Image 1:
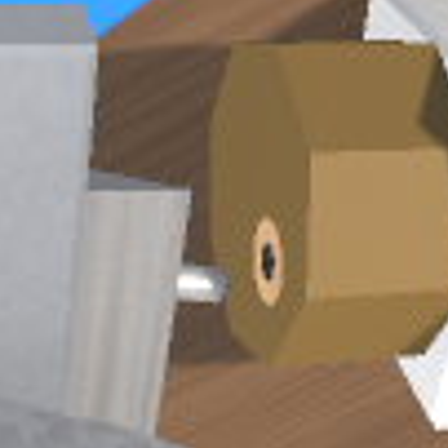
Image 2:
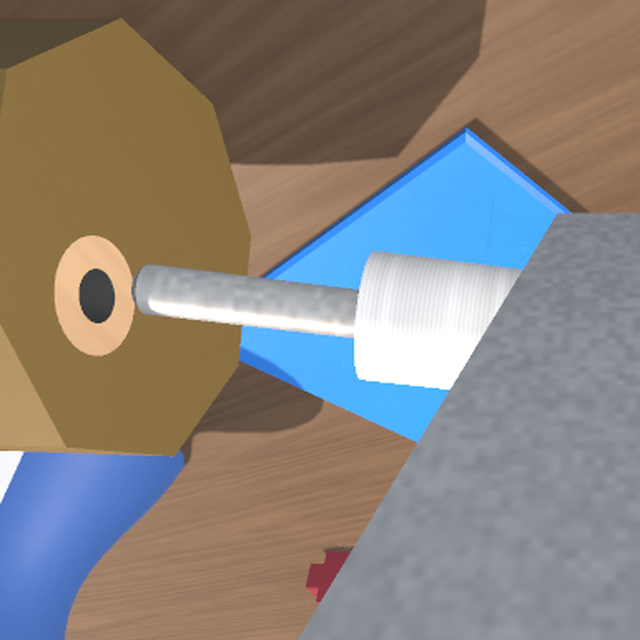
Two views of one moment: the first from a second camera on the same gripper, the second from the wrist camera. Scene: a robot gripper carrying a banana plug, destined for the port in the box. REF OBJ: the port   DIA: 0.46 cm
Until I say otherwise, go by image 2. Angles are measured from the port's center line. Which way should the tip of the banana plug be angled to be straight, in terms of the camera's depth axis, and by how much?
Away from the camera, 8°
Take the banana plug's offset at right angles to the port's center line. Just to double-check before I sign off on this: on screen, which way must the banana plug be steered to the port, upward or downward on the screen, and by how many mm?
Downward, 0.7 mm
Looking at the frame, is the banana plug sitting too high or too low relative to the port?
Too high
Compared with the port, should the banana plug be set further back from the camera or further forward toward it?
Further back
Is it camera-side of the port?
Yes.
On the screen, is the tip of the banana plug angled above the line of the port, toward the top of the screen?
Yes
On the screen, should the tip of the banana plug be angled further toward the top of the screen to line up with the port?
No
